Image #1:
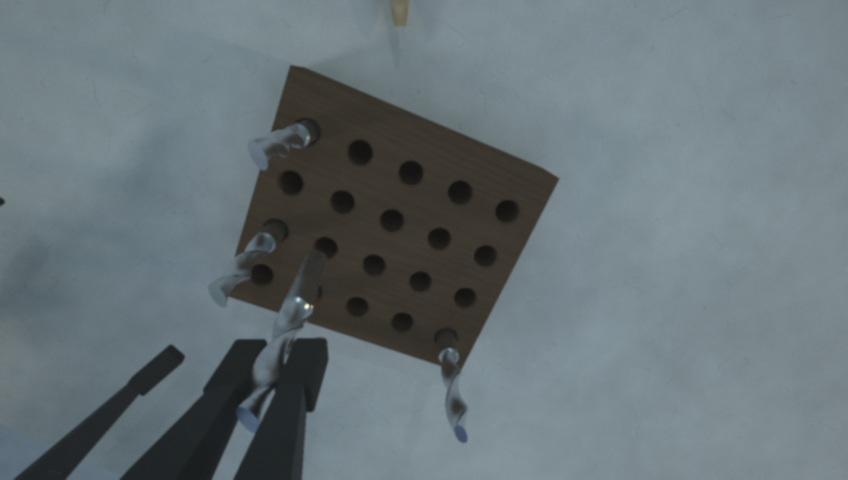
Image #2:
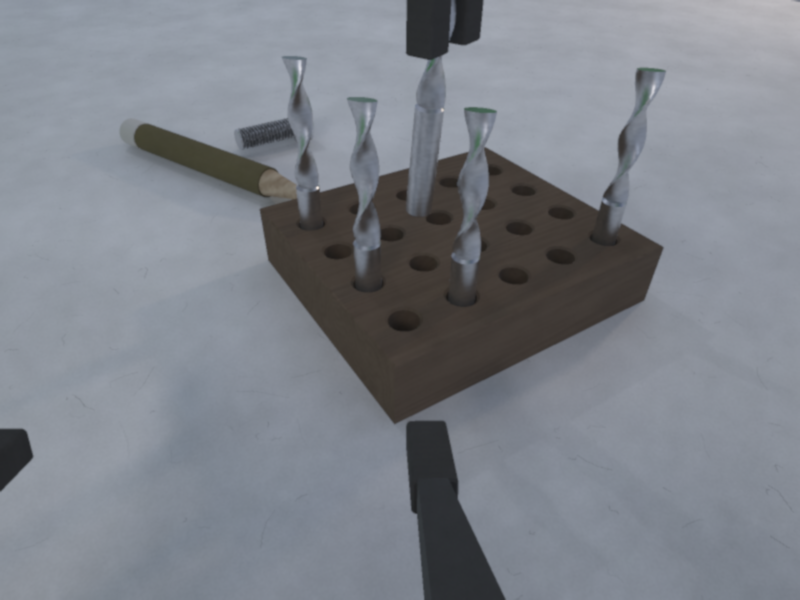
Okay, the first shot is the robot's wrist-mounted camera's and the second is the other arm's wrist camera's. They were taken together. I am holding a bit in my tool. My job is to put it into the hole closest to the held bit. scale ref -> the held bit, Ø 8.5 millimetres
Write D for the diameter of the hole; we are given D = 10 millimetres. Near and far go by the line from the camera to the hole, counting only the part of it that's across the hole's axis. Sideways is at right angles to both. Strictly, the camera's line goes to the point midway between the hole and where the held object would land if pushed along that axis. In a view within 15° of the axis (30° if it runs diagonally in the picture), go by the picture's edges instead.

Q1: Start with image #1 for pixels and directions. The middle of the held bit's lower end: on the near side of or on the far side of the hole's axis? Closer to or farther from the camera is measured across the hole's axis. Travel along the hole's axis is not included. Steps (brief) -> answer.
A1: Image #1: leading end at [316, 258], hole at [325, 248]
Image #2: leading end at [418, 211], hole at [423, 261]
Let g be the gap along the axis, d the offset away from image #1's camera, and s the offset to the right in image #1
s ≈ -1.3 mm
In image #1 it looks 4.9 mm out along the axis: 0.39 g + 0.92 d + 0.01 s = 4.9
In image #2 it looks 16.2 mm out along the axis: 0.82 g - 0.5 d + 0.28 s = 16.2
Solving: g = 18.6 mm, d = -2.6 mm
Answer: Near side
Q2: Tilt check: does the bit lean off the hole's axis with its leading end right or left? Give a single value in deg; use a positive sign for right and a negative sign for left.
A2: -2
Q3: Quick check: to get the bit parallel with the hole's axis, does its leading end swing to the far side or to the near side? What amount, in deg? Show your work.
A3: Leading end at [316, 258]
50 mm back along its center line: [283, 338]
If it were straight, that would be at [281, 326]
The difference has a component of 10.7 px to the far side
At about 3.11 px/mm, that's 10.7 / 3.11 = 3.4 mm
Its back end leans asin(3.4 / 50) = 4° that way, so its leading end points to the near side
Answer: Far side, 4°
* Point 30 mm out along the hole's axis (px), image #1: [311, 278]
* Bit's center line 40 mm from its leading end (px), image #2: [431, 89]
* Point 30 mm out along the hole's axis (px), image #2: [426, 182]
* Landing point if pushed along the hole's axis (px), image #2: [416, 258]
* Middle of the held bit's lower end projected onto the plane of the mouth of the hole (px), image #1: [325, 242]
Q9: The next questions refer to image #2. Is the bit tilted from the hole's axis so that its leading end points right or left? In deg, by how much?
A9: Left, 4°
